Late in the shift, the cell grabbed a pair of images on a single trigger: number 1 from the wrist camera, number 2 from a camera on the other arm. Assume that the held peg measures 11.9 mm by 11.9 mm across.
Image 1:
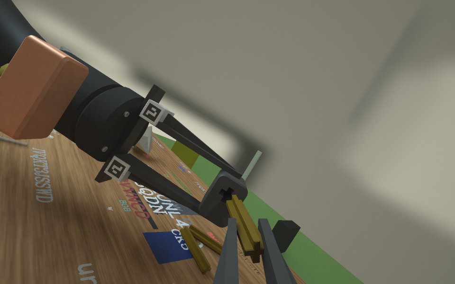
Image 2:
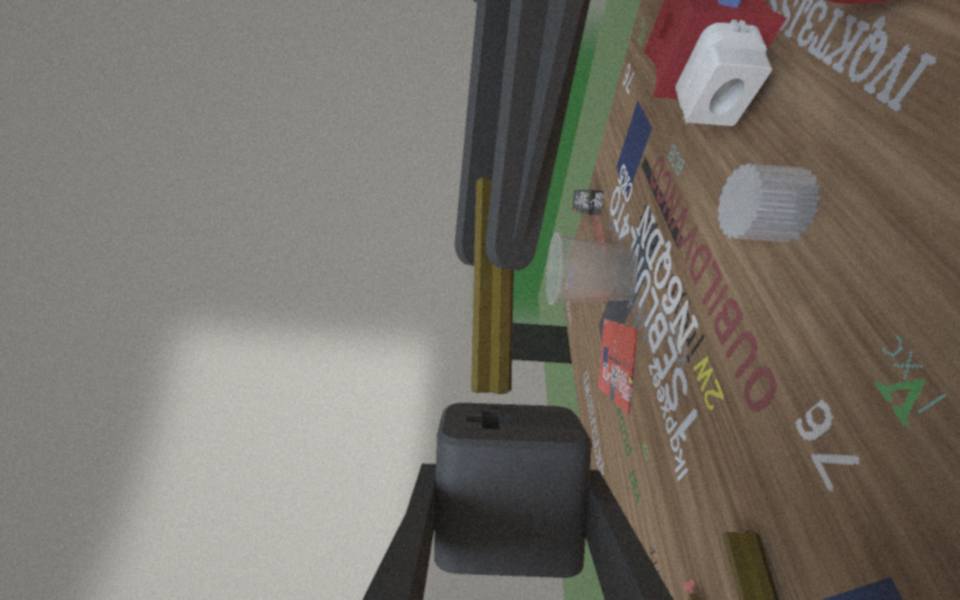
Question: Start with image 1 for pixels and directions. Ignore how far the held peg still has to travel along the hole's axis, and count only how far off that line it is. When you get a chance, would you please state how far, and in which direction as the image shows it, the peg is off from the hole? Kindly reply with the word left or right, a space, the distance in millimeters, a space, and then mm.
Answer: right 5.2 mm
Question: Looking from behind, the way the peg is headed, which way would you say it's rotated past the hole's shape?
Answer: Counterclockwise.
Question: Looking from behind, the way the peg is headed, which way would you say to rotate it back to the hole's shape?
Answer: Clockwise.
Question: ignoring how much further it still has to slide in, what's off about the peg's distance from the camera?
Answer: it's too far
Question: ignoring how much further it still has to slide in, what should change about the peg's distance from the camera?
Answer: make it closer
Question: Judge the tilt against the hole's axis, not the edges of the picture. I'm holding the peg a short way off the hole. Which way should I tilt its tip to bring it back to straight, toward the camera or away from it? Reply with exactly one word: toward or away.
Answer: away
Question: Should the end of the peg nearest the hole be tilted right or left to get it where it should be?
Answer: right
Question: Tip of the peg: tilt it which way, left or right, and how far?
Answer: 10° to the right
